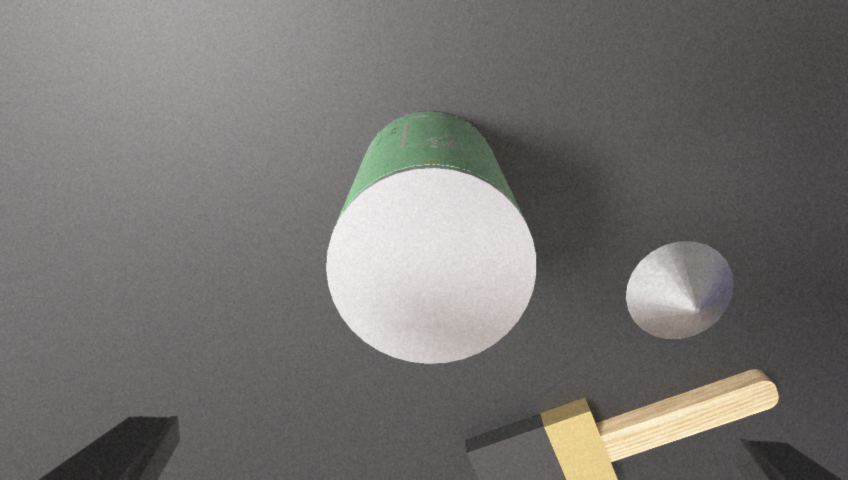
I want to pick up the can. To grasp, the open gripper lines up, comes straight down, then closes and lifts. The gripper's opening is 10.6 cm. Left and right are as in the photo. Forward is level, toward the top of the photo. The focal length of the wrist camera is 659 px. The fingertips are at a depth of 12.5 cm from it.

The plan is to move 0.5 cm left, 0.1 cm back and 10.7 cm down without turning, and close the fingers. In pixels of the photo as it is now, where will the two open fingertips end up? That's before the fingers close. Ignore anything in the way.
(275, 243) and (582, 256)

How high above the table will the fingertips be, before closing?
10.1 cm

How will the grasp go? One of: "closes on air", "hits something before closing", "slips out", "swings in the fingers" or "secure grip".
secure grip

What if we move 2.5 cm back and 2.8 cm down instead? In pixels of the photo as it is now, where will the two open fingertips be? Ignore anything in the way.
(233, 447) and (667, 464)
